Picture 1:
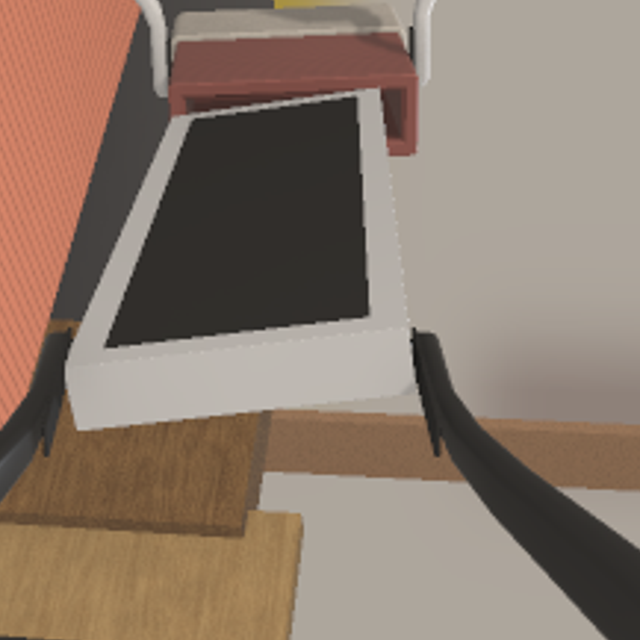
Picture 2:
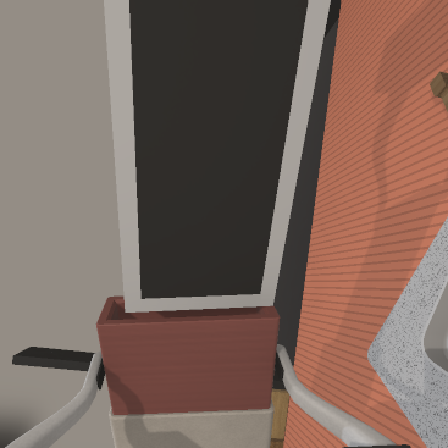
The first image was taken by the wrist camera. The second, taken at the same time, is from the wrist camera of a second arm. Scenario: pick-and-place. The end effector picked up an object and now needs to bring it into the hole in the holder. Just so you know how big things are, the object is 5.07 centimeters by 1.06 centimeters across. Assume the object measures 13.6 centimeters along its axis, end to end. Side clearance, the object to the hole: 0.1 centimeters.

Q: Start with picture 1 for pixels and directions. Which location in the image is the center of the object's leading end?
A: (278, 123)
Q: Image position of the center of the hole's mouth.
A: (294, 120)
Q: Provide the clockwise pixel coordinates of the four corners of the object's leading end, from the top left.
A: (172, 116), (379, 87), (384, 129), (180, 158)
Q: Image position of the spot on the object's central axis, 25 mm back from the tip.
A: (273, 153)
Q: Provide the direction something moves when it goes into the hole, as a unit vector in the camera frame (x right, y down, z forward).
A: [0.00, -0.43, 0.90]
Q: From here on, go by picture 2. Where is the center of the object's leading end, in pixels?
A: (198, 301)
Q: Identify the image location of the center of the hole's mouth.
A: (187, 306)
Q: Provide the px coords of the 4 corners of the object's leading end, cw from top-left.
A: (125, 296), (262, 291), (273, 306), (125, 312)
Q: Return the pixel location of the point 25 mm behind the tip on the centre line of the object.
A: (202, 232)
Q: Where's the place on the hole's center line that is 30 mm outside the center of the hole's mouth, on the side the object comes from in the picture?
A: (184, 222)
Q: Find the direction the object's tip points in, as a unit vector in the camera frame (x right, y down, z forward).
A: [-0.04, 0.87, 0.49]
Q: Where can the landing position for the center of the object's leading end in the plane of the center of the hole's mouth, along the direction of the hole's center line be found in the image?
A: (198, 306)
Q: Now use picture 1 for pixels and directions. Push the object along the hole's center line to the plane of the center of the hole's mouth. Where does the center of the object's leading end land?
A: (278, 120)
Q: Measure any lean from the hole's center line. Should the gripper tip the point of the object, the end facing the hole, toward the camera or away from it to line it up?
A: Toward the camera
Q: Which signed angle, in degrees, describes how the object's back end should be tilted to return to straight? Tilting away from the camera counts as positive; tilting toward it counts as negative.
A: +3°
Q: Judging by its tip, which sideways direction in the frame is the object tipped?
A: Right
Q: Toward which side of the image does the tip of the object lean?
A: Right
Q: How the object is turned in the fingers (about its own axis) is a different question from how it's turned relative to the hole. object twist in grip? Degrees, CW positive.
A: -9°
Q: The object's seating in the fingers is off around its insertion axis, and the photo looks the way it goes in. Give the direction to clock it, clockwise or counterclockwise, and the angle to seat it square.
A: clockwise, 9°
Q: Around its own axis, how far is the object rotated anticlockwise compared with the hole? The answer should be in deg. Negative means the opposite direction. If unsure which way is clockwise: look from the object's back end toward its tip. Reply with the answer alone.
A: +7
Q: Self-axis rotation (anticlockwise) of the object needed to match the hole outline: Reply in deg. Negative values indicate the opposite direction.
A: -7
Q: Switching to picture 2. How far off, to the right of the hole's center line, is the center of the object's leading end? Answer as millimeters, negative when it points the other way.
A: +4.0
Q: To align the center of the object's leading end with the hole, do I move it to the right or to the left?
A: Left
